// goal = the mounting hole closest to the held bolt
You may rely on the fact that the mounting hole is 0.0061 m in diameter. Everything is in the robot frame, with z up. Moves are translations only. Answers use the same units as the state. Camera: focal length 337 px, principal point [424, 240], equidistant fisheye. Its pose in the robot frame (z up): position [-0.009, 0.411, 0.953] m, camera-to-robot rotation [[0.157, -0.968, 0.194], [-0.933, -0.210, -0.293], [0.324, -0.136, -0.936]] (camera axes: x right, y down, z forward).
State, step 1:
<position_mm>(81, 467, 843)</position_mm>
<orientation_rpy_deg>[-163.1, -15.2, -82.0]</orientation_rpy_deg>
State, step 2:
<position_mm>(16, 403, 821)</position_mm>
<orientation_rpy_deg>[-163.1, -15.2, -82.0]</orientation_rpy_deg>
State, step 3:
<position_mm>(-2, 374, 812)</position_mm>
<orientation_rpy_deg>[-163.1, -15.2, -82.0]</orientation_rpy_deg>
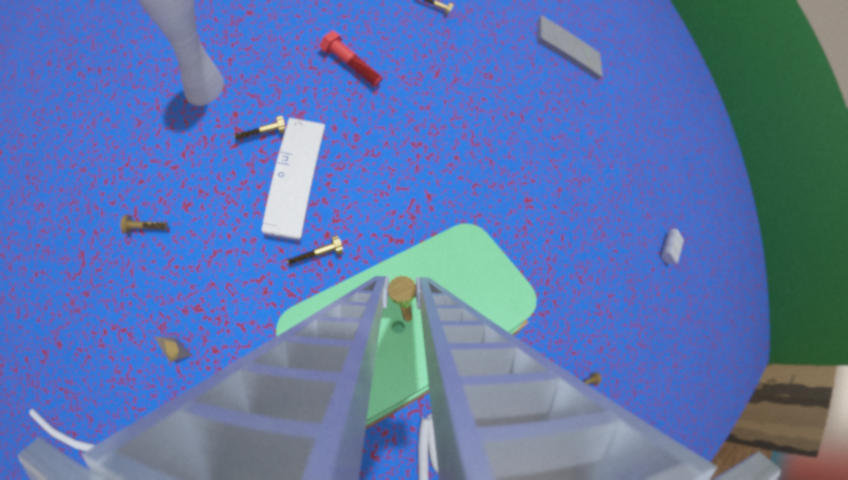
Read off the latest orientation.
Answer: [-163.1, -15.2, -82.0]
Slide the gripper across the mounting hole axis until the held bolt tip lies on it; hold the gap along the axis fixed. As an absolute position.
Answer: (-6, 378, 812)
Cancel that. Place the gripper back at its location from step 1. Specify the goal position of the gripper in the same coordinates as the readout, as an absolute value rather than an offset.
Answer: (81, 467, 843)
